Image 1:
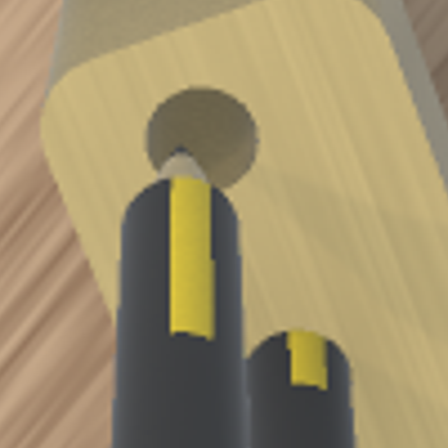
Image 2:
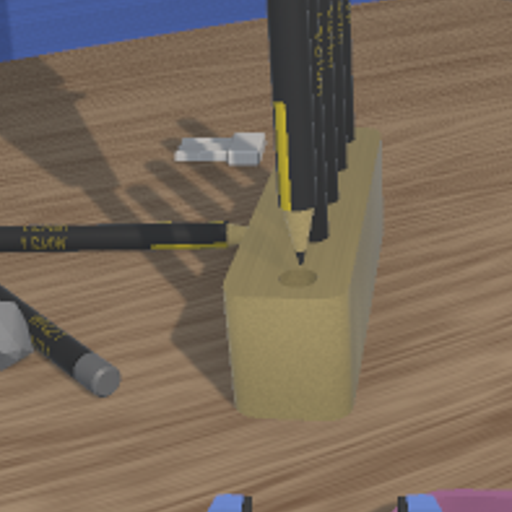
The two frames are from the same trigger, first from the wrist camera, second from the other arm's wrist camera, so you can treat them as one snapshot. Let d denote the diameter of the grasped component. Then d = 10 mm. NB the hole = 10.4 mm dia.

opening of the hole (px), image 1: (201, 140)
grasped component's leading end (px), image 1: (180, 150)
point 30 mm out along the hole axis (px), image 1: (197, 275)
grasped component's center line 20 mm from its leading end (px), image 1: (180, 248)
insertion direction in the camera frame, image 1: [0.02, -0.26, 0.97]
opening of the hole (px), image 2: (297, 278)
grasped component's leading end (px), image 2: (301, 264)
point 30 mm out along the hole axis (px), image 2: (291, 172)
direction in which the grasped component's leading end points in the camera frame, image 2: [0.04, 0.95, 0.32]
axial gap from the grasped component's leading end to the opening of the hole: 5.0 mm
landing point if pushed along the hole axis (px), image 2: (302, 281)
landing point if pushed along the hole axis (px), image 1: (181, 130)

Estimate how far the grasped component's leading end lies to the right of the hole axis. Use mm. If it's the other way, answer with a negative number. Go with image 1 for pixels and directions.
-1.9

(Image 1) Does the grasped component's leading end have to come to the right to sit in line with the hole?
yes

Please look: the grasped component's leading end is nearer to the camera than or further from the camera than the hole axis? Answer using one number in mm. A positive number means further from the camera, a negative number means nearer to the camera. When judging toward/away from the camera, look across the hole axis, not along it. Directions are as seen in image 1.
-0.9

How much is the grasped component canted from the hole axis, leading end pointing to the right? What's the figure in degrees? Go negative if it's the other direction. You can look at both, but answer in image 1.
-1

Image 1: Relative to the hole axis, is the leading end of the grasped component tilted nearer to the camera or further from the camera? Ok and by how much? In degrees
2° nearer
